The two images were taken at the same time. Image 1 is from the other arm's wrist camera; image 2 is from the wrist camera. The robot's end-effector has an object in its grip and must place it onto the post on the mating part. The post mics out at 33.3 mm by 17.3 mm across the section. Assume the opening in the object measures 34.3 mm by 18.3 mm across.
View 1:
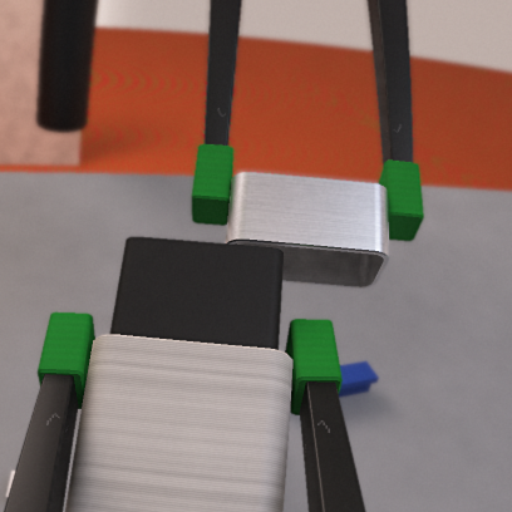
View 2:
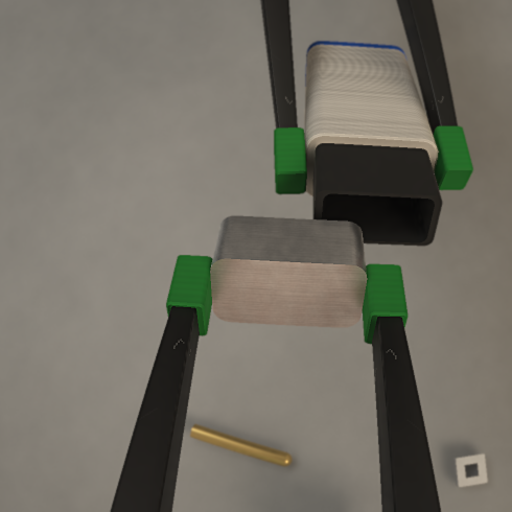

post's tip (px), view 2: (377, 219)
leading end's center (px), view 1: (304, 266)
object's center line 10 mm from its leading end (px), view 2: (288, 274)
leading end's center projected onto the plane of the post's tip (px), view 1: (303, 286)
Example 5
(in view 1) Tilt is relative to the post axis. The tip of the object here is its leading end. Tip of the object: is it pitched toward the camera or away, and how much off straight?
Away, 3.3°
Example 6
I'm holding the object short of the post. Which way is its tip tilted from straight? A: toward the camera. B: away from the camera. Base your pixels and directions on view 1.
B
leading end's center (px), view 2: (290, 249)
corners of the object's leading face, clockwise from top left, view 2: (219, 214), (364, 221), (355, 282), (221, 275)
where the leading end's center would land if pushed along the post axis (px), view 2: (290, 237)
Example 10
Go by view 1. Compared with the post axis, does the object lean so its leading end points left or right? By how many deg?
0.3° left
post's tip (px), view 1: (204, 261)
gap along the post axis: 0.51 cm
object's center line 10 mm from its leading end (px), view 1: (306, 227)
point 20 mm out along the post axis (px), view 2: (383, 272)
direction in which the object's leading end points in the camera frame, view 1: [-0.11, 0.90, -0.41]
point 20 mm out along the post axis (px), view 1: (212, 185)
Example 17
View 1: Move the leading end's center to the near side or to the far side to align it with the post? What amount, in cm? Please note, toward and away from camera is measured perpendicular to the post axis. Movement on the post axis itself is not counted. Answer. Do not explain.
0.81 cm to the near side
